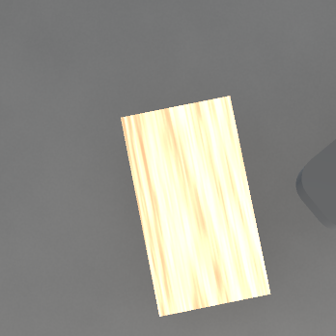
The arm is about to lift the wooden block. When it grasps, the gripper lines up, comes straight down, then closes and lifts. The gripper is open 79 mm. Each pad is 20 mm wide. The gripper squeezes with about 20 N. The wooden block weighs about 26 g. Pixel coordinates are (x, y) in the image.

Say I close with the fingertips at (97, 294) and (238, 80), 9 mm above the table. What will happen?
It's held firmly, and lifts cleanly.
